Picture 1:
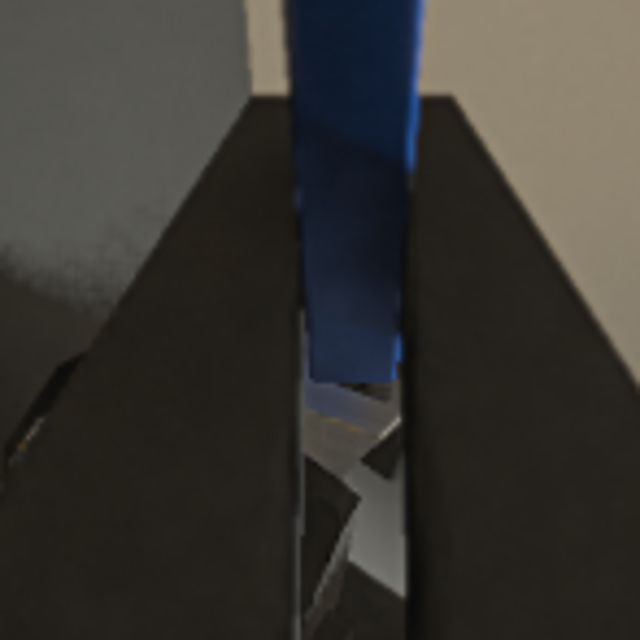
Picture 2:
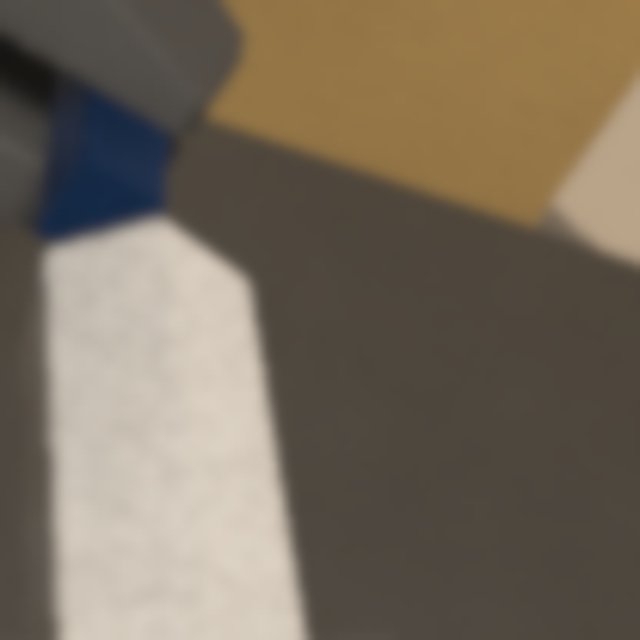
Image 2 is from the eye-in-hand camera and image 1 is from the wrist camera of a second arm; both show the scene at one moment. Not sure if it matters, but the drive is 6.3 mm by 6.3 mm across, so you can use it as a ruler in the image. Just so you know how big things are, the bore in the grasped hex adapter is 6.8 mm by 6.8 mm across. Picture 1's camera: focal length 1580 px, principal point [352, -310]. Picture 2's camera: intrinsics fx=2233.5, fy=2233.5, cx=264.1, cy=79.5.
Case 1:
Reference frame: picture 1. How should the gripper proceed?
Tilt the grasped hex adapter's tail end 5° right and 8° closer to the camera, pivoting on its leading end. Twist it 18° clockwise, as seen from its tail end. Move the grasped hex adapter 0.8 mm left and 2.3 mm closer to the camera. Then guide it straight on.
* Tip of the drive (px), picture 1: [352, 337]
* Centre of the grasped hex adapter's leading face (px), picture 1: [362, 346]
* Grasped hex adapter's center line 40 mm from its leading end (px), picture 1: [329, 402]
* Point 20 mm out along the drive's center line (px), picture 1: [352, 408]
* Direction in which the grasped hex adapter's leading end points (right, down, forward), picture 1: [0.08, -0.50, -0.86]
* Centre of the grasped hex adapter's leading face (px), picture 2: [133, 309]
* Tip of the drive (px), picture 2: [100, 218]
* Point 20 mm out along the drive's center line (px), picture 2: [85, 387]
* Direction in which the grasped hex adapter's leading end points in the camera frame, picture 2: [-0.10, -0.53, 0.84]
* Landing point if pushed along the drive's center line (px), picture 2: [138, 226]
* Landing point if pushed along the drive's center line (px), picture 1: [363, 304]
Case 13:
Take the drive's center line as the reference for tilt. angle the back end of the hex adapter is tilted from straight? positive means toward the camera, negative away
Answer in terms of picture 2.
-8°
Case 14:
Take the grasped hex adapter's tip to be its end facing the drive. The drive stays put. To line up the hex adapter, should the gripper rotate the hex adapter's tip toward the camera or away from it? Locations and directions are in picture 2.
Rotate the tip 8° away from the camera.
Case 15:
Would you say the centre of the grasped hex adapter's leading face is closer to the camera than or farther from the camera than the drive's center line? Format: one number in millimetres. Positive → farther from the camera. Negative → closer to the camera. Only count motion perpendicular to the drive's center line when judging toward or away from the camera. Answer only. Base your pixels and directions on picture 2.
0.4
